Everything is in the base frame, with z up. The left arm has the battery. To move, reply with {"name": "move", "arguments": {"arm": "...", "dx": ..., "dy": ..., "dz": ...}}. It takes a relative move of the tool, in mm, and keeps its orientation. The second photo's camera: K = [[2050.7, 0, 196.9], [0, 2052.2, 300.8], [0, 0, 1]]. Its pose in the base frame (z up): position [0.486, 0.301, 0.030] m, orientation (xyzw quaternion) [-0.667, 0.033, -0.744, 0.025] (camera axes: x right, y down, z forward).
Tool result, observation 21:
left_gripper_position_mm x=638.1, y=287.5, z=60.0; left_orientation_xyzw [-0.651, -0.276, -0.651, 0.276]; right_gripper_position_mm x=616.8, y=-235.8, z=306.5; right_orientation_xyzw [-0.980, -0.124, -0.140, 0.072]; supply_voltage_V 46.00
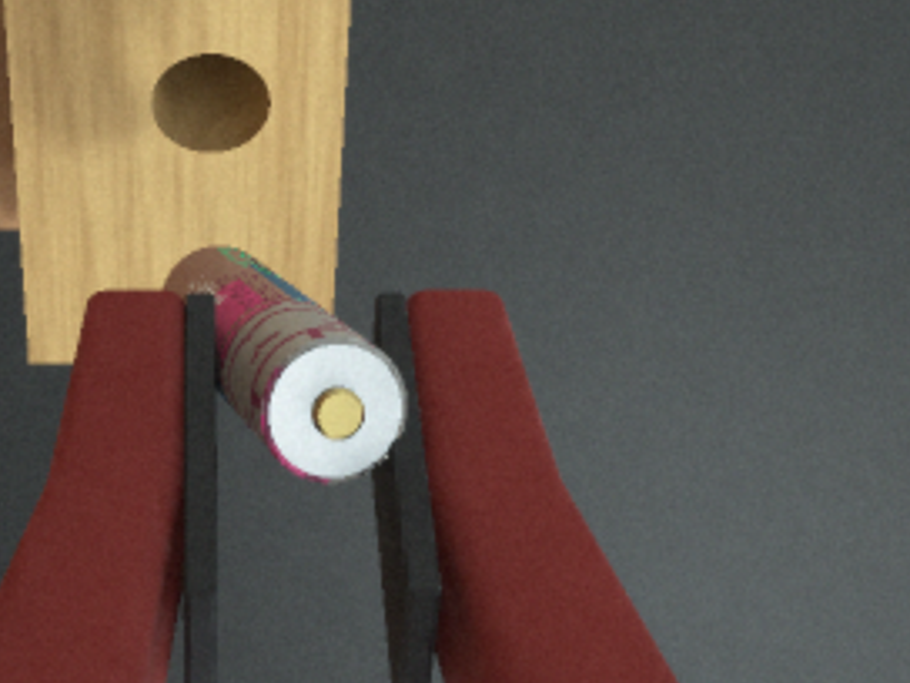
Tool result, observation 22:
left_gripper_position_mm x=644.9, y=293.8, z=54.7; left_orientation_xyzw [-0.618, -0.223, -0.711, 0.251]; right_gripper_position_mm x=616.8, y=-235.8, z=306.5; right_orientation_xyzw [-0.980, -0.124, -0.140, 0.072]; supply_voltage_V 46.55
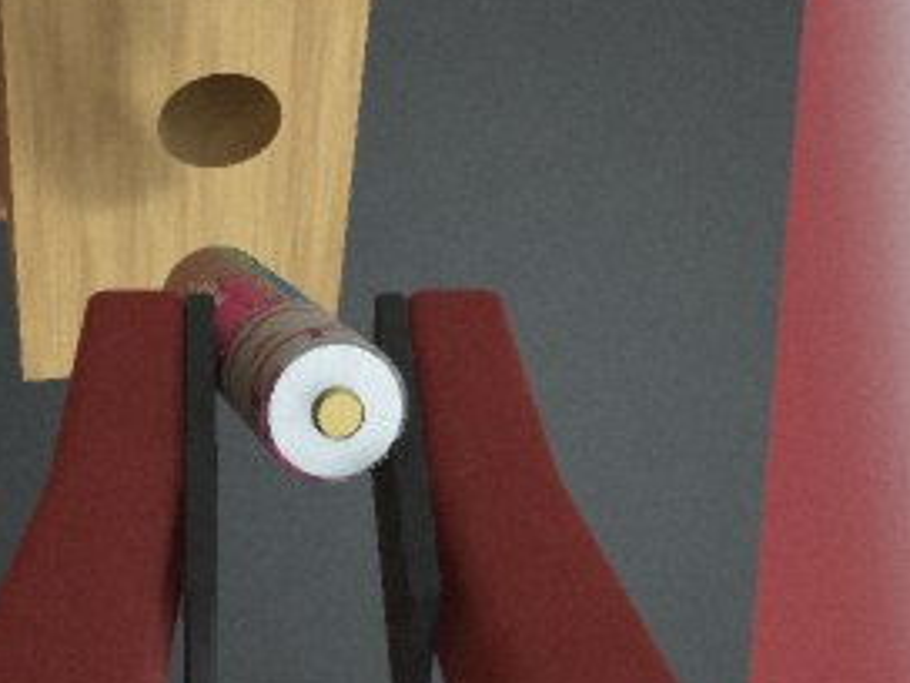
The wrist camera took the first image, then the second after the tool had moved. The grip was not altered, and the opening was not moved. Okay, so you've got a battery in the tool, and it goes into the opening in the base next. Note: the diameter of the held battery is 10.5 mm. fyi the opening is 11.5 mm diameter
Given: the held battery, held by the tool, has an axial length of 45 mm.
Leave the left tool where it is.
{"name": "move", "arguments": {"arm": "left", "dx": 0.0, "dy": 0.0, "dz": 0.0}}
